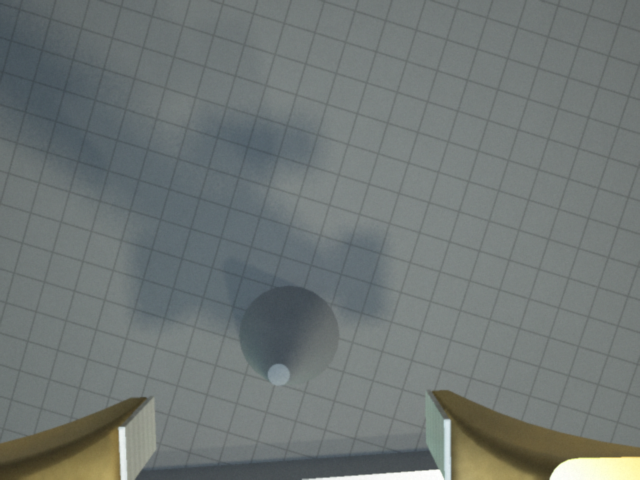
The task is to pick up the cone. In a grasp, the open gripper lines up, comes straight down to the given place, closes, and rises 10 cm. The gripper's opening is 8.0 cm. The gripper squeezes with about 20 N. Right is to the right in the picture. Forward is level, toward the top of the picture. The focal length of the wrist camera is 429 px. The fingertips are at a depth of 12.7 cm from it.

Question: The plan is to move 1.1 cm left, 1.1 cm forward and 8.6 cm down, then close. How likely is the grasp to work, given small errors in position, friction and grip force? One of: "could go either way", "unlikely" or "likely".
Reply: unlikely

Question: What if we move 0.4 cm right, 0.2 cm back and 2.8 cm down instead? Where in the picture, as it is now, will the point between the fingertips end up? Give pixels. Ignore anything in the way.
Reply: (306, 389)

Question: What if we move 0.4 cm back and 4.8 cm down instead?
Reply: (298, 375)

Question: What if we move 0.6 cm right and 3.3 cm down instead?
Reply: (313, 379)
